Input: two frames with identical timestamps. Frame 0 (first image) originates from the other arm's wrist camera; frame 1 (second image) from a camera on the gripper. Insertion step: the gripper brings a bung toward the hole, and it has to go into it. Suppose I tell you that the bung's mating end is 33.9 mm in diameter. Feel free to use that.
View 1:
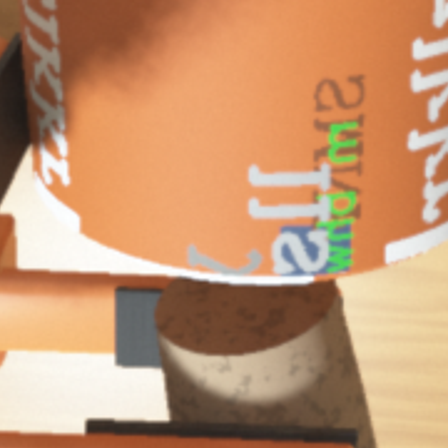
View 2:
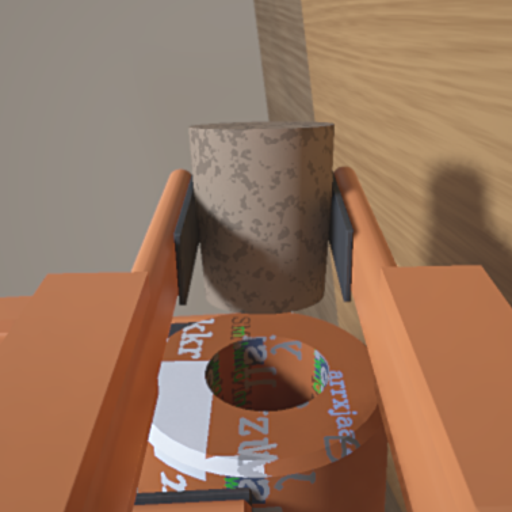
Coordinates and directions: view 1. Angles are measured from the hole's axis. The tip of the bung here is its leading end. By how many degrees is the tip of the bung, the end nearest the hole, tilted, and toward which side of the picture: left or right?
9.3° to the left

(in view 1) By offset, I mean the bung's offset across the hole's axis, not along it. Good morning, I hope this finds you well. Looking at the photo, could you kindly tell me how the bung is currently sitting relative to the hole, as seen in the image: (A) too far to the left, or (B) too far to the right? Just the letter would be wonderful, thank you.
A

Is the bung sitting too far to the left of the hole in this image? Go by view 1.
Yes
